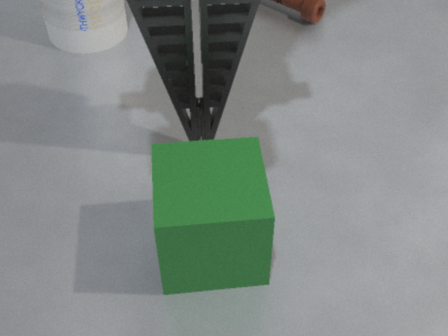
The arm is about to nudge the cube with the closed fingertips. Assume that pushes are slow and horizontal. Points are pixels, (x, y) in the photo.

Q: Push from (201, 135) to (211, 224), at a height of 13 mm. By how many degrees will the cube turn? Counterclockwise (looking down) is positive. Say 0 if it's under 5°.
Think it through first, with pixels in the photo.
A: In the photo, it goes mostly down.
The center of mass is at (211, 215). Projected to the push's height, it's at (211, 229).
The push's line passes through the center of mass.
Pushing down, through the center of mass, slides it with almost no turn.
Answer: 0
